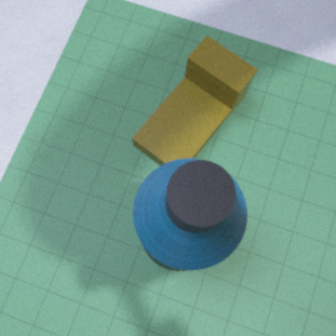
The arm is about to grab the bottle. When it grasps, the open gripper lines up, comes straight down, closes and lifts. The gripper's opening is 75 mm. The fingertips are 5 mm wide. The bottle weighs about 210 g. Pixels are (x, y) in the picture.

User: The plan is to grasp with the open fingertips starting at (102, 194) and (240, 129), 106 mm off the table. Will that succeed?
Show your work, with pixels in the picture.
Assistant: Way in: clear.
Between the pads: nothing. They close 7 mm to the side of it.
Answer: No
